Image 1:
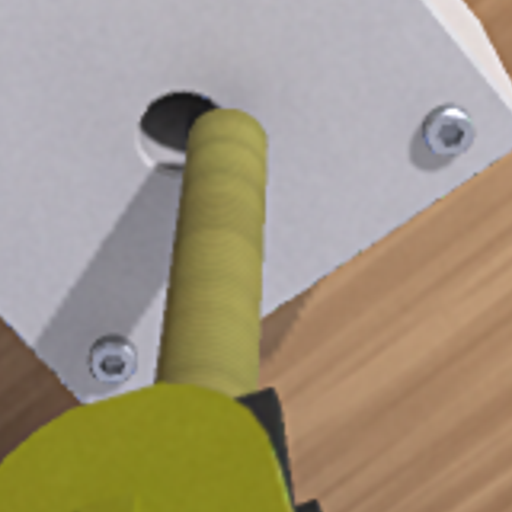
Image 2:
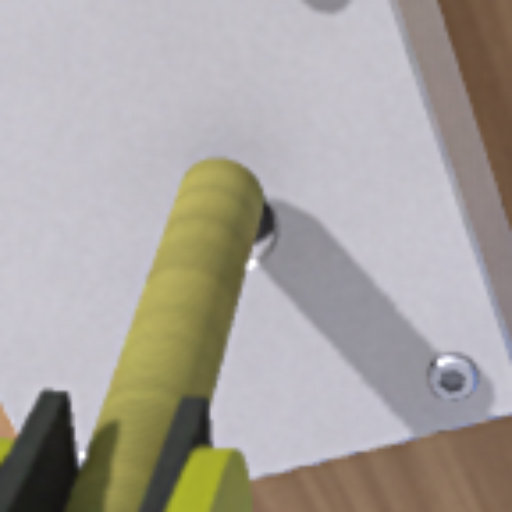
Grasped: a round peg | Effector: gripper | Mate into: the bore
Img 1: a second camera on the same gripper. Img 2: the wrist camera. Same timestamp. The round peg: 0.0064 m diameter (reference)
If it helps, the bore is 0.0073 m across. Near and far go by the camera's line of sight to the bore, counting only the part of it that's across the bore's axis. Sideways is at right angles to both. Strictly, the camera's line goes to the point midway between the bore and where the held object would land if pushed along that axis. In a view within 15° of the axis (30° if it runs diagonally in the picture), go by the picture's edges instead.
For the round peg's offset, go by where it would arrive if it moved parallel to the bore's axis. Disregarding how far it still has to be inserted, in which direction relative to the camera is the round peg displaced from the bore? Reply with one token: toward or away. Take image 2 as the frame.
toward
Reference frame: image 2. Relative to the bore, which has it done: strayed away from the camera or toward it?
toward
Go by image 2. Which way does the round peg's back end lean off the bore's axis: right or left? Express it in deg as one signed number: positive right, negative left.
3
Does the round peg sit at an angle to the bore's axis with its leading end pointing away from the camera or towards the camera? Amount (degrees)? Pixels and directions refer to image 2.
6° towards
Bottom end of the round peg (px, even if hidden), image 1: (228, 137)
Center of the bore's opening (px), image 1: (182, 134)
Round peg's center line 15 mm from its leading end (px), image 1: (217, 254)
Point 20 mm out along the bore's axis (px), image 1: (190, 284)
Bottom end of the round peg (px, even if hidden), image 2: (224, 190)
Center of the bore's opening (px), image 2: (228, 224)
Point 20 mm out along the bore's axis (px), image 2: (181, 340)
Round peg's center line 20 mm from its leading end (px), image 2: (179, 335)
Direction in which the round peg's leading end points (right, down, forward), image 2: [0.01, -0.65, 0.76]
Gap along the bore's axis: 2.2 mm
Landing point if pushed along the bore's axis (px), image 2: (228, 179)
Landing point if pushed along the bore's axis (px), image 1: (226, 123)
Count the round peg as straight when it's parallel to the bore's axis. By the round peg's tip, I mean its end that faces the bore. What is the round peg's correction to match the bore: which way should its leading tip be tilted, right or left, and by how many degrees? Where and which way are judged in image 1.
Left, 6 degrees
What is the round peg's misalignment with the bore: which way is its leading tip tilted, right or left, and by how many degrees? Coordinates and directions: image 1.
Right, 6 degrees
